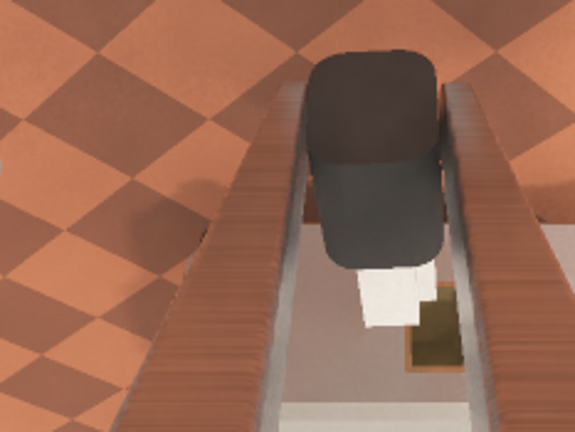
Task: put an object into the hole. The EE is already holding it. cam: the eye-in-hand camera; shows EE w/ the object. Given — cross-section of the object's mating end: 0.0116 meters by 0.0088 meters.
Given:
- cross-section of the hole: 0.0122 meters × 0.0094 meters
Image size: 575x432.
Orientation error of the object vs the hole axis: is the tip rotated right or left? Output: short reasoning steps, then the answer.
Tip at (392, 285)
30 mm back along its center line: (374, 127)
If it were straight, that would be at (395, 126)
The difference has a component of 20.8 px left
At about 9.58 px/mm, that's 20.8 / 9.58 = 2.2 mm
Its rear end leans asin(2.2 / 30) = 4° that way, so its tip points right
So: right
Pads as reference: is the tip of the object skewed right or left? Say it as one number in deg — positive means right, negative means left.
+4
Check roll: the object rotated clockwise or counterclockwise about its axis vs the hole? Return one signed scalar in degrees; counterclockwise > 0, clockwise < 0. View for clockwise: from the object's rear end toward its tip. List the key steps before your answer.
Across its tip, its midline runs from (357, 287) to (427, 284)
Matched to the hole, that would run from (357, 287) to (427, 284)
So it's rolled about 0°
So: 0
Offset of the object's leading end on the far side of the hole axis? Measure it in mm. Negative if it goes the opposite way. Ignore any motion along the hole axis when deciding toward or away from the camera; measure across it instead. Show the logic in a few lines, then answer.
Tip at (392, 285), hole at (437, 325)
Gap along the axis ≈ 12.3 mm
Pushed straight in, it lands at (391, 336)
Its miss has a component of 14.2 px closer to the camera
Scale that way ≈ 6.55 px/mm
Offset = 14.2 / 6.55 = 2.2 mm
So: -2.2
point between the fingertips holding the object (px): (375, 109)
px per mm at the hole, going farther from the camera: 6.5
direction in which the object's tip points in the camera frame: [0.07, 0.69, 0.72]
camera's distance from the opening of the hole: 14.2 cm
